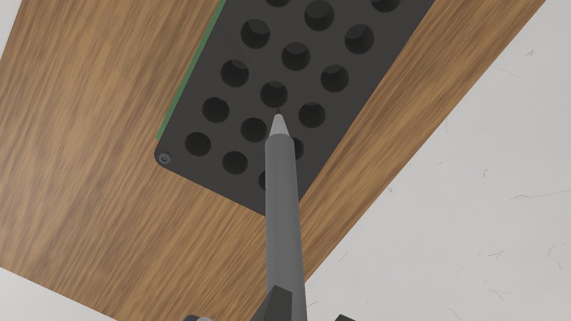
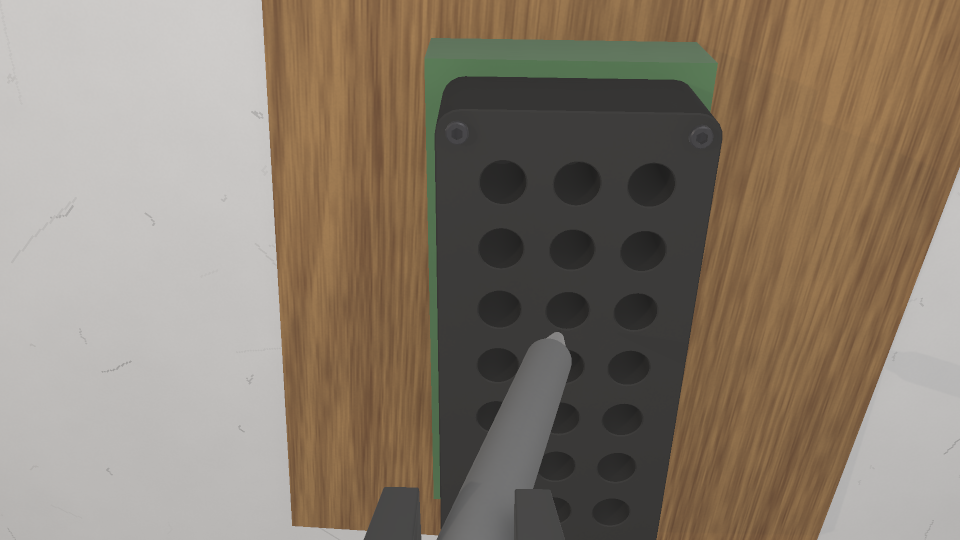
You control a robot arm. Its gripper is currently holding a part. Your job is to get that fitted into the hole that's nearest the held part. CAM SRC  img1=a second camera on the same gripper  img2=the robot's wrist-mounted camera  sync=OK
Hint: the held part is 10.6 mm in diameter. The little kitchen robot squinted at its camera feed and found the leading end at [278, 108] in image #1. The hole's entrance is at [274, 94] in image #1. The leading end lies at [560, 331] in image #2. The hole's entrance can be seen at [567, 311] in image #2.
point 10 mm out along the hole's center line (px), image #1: [272, 102]
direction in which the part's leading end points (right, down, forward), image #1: [-0.04, -0.69, 0.72]
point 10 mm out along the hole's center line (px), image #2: [570, 331]
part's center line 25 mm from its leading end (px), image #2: [546, 366]
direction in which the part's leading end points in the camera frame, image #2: [0.22, -0.24, 0.95]
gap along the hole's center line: 11 mm
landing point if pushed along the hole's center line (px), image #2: [557, 308]
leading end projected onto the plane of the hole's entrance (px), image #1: [279, 99]

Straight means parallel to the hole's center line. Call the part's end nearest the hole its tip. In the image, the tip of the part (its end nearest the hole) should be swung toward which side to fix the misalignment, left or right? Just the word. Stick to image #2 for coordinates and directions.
left

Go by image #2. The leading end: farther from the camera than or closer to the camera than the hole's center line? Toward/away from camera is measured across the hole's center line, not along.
closer

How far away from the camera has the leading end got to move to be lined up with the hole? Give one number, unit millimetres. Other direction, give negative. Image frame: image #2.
1

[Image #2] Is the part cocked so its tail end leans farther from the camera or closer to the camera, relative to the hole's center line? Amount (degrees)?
16 deg closer

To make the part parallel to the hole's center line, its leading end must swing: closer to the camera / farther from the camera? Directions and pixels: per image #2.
closer
